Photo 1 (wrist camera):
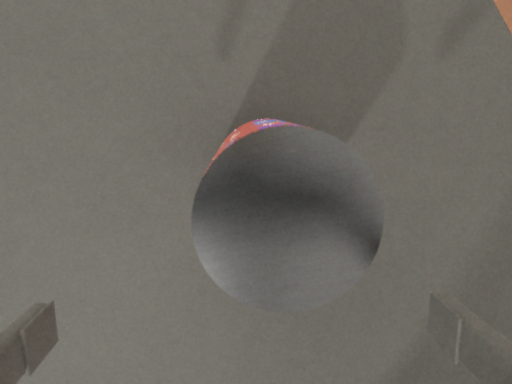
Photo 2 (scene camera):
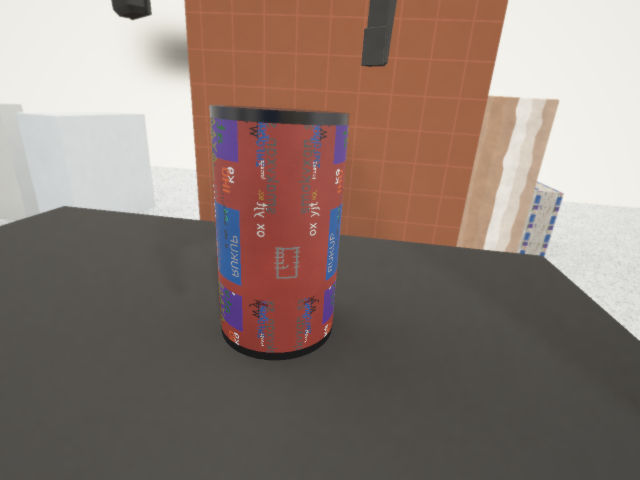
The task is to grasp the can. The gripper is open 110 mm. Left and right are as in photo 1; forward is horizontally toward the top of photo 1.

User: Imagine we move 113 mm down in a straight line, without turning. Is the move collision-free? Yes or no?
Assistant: Yes
